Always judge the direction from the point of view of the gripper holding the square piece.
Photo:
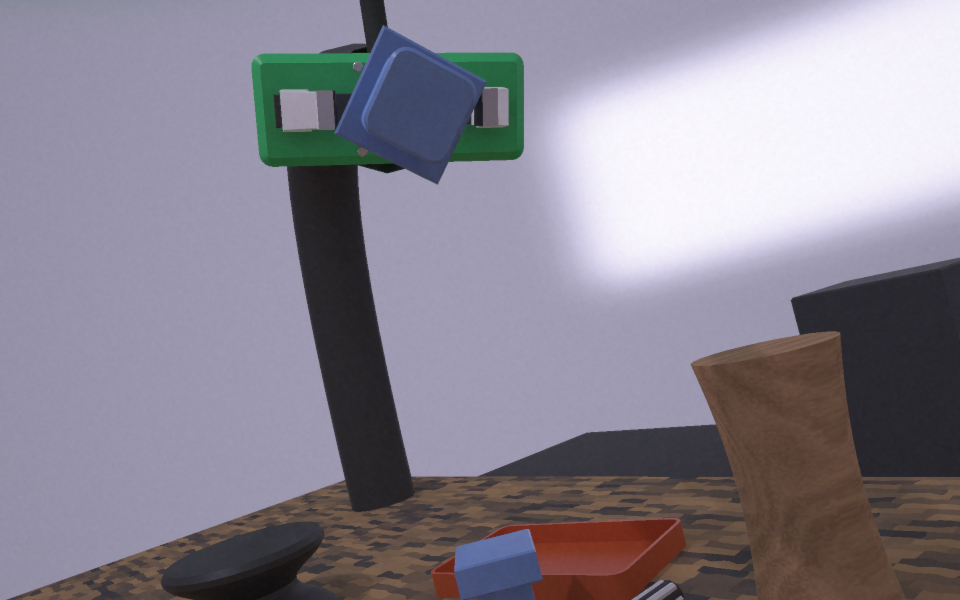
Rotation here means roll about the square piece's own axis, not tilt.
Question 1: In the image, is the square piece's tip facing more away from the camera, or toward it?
toward
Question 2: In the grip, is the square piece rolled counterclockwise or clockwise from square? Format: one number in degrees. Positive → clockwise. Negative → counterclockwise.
-28
